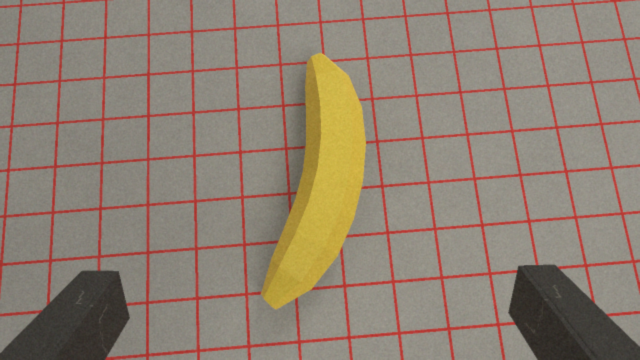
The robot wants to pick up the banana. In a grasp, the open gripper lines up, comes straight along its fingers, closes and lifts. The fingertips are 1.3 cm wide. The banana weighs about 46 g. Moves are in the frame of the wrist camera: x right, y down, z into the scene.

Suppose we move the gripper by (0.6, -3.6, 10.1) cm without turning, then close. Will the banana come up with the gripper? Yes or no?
Yes

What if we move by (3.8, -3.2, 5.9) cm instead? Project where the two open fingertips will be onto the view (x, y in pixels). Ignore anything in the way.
(305, 161) and (542, 158)

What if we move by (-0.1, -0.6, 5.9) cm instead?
(197, 232) and (434, 229)
